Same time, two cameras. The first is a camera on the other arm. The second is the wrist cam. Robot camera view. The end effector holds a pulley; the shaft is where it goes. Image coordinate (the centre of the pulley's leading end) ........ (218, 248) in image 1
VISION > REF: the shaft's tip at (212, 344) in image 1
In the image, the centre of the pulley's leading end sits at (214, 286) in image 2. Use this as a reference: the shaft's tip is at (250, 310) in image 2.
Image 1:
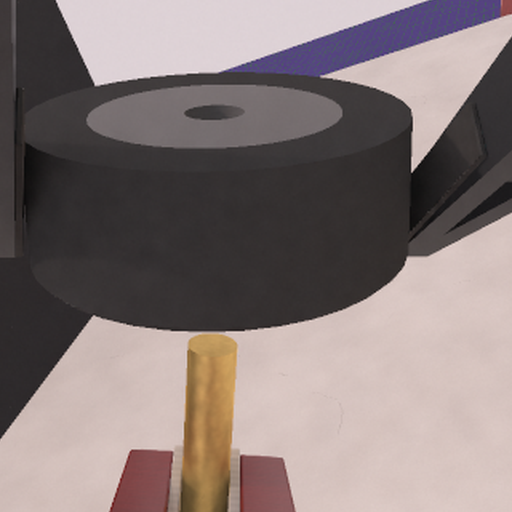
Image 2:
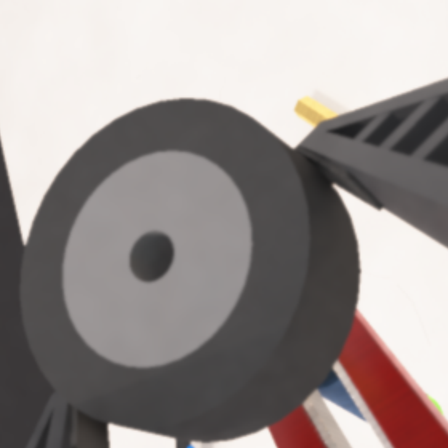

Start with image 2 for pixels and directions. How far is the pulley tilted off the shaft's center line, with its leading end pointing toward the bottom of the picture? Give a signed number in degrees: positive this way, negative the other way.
-3

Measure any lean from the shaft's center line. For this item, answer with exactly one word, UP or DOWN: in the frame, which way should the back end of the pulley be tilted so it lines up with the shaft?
UP

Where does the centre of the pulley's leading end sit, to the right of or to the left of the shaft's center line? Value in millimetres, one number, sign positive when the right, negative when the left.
+0.1

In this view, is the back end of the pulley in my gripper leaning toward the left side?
Yes

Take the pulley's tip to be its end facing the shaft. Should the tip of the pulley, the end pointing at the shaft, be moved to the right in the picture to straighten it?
No
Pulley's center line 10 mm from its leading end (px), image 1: (216, 164)
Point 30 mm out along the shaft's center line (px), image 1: (225, 96)
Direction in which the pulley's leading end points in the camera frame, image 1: [0.03, 0.96, 0.29]
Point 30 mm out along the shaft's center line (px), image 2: (150, 244)
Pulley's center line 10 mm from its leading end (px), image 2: (176, 268)
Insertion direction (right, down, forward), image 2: [0.53, 0.34, 0.78]
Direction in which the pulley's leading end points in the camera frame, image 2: [0.58, 0.28, 0.76]
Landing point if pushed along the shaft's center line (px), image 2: (250, 310)
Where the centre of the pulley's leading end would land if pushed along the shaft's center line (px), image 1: (213, 344)

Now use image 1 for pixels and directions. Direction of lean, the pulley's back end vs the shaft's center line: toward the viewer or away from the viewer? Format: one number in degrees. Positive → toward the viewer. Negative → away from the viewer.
+1
